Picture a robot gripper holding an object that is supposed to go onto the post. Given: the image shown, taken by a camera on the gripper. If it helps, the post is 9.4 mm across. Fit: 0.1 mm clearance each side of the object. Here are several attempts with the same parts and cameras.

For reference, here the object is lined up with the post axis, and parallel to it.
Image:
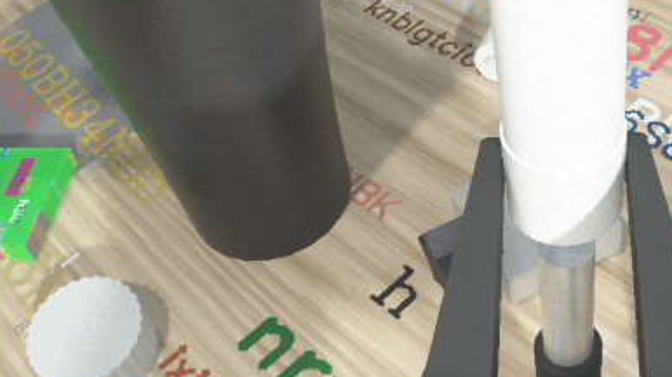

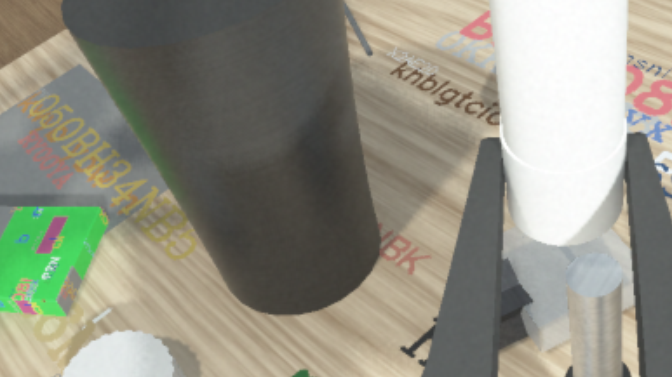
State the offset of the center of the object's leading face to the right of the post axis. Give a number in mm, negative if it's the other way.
-3.7

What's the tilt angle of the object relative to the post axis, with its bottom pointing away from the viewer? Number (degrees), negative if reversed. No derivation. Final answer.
5

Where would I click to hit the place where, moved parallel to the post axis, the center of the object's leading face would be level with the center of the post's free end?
(571, 274)

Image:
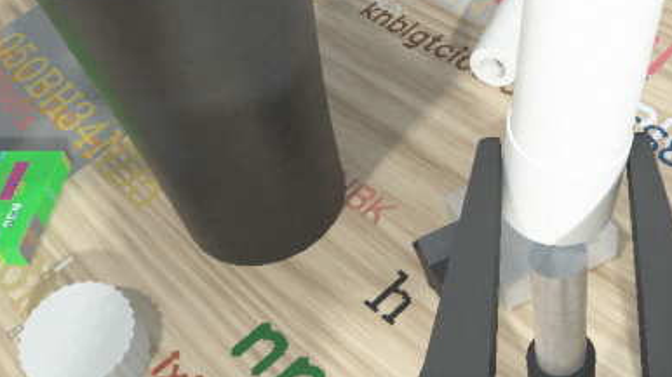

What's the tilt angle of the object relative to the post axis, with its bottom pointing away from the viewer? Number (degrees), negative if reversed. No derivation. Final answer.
0

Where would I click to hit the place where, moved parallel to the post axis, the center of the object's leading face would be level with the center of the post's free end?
(557, 242)

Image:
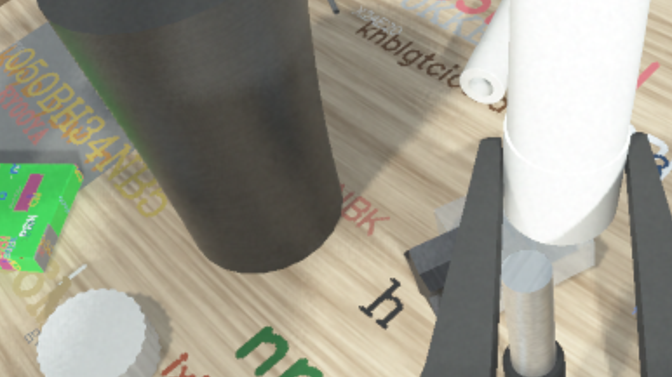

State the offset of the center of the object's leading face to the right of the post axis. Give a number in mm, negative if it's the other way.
6.1

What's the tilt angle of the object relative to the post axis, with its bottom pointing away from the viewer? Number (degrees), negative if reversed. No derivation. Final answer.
1

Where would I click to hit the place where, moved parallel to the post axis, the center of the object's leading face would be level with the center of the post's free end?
(562, 297)

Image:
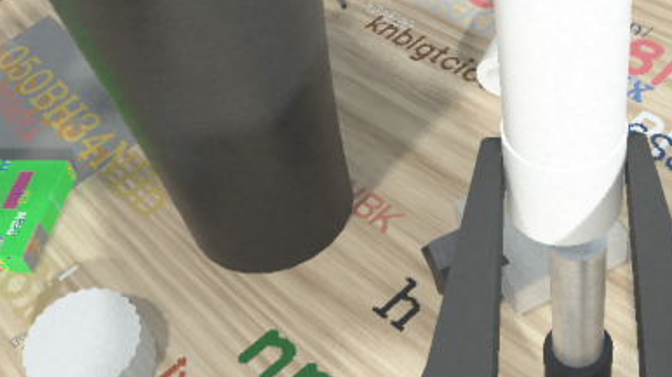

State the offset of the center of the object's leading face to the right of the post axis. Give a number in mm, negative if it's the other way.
-2.0

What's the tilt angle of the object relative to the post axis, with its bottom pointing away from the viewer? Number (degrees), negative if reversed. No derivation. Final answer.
1

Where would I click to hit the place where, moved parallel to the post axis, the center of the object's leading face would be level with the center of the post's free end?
(565, 238)

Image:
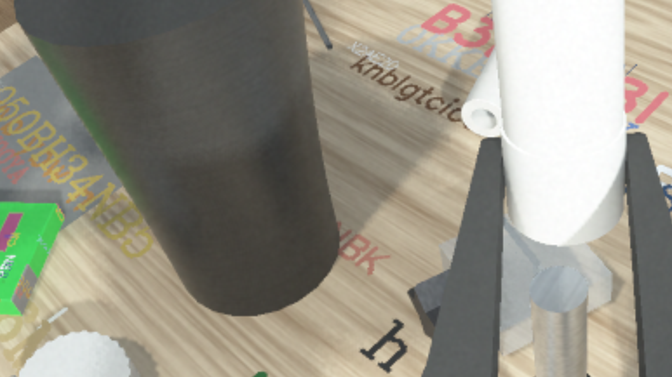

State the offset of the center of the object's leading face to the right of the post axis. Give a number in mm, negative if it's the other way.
1.5

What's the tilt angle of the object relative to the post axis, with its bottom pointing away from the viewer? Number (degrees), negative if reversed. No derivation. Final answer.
-4

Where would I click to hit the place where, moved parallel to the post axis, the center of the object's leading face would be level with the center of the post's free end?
(567, 272)
